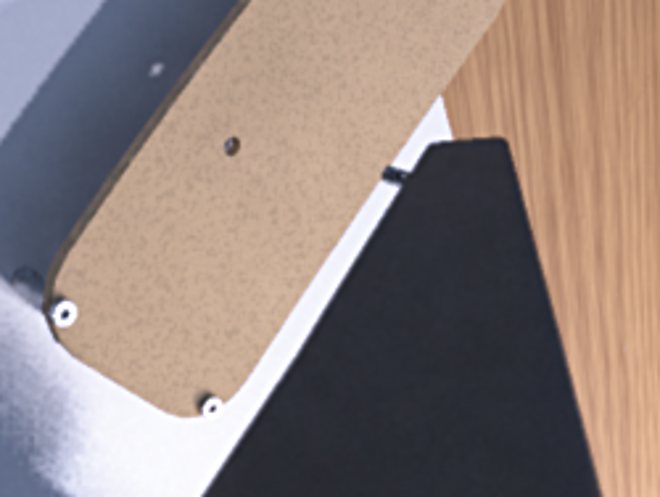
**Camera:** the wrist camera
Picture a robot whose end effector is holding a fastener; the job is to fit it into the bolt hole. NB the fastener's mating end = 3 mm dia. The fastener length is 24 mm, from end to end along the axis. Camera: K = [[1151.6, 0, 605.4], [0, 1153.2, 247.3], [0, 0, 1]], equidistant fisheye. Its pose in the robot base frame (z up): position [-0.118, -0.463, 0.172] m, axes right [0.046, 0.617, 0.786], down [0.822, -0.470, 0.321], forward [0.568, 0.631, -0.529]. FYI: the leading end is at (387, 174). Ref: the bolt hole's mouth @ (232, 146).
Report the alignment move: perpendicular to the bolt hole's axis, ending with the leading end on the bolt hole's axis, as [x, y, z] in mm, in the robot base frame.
[2.9, -5.7, 0.0]
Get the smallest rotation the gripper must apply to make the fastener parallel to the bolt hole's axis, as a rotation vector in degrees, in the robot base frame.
[0, 5, 0]
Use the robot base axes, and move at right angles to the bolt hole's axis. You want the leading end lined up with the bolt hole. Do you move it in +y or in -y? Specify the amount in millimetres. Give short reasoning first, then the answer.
Move down in the image ≈ 6.1 mm, along [0.72, -0.70, 0.00]
Move away from the camera ≈ -2.0 mm, along [0.70, 0.72, 0.00]
y: 6.1 × -0.7 + -2.0 × 0.72 = -5.7 mm
Final answer: 5.7 mm -y
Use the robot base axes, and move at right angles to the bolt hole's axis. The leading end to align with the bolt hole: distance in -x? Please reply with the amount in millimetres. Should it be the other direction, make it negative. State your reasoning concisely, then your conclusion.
Move down in the image ≈ 6.1 mm, along [0.72, -0.70, 0.00]
Move away from the camera ≈ -2.0 mm, along [0.70, 0.72, 0.00]
x: 6.1 × 0.72 + -2.0 × 0.7 = 3.0 mm
Final answer: -3.0
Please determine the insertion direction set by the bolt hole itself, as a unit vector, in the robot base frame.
[0.00, 0.00, -1.00]
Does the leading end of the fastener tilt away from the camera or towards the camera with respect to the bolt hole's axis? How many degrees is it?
Unclear from this view: probably between 5° towards and 42° away. I'd look again from closer, or from another side.
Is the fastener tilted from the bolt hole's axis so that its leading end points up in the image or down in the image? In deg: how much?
Can't tell exactly from this view: probably between 13° up and 23° down. I'd look again from closer, or from another side.
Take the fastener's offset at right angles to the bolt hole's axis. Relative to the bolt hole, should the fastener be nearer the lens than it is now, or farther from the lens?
Nearer
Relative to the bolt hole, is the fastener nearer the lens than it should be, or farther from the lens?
Farther
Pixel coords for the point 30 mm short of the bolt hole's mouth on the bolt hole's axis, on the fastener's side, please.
(342, 197)
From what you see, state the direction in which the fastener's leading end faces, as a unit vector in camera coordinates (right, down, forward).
[-0.77, -0.25, 0.58]
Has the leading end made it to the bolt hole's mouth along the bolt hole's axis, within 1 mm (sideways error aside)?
no
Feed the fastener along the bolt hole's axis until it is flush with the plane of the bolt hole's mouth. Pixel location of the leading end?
(254, 117)
